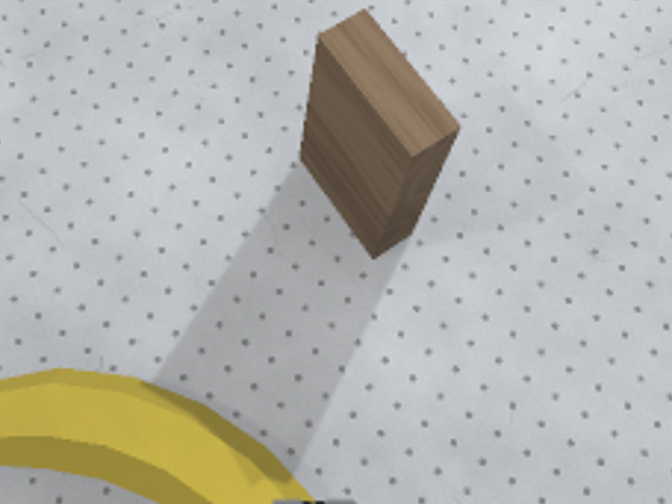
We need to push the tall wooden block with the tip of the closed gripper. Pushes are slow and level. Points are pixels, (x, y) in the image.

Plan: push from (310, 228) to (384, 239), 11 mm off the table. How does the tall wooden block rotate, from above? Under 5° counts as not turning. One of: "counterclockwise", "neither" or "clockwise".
counterclockwise
